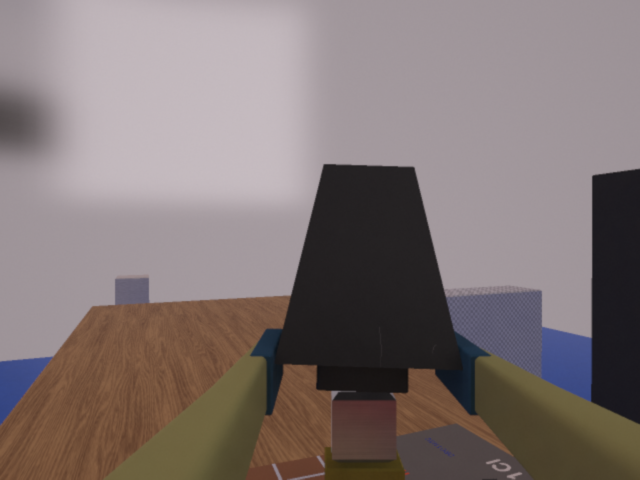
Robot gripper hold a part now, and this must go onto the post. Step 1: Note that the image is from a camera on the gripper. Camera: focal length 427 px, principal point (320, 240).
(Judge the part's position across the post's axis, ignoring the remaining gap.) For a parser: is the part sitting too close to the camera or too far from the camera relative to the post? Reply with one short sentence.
It is too close to the camera.
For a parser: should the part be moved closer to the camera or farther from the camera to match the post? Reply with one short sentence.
It should be moved farther from the camera.
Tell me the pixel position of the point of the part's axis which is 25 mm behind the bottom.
(361, 305)
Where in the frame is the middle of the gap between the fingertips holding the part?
(359, 352)
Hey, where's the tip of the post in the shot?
(362, 388)
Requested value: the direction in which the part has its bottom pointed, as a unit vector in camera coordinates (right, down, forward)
[-0.03, 1.00, -0.09]
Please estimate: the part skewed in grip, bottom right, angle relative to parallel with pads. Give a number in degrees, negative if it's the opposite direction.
-2
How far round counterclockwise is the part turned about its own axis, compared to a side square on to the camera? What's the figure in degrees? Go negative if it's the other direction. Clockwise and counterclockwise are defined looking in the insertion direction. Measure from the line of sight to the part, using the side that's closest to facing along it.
6
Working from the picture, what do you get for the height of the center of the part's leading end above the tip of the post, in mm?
4.3
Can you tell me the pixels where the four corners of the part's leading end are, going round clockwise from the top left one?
(316, 377), (398, 379), (409, 393), (315, 390)
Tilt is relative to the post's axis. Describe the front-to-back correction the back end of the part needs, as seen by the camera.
Leaning toward the camera
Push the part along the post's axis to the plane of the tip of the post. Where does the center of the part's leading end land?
(359, 398)
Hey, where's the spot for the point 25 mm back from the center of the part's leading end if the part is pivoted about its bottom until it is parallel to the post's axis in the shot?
(359, 306)
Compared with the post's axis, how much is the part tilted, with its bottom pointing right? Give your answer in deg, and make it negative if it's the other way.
-1
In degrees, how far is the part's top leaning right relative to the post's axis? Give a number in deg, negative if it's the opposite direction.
1
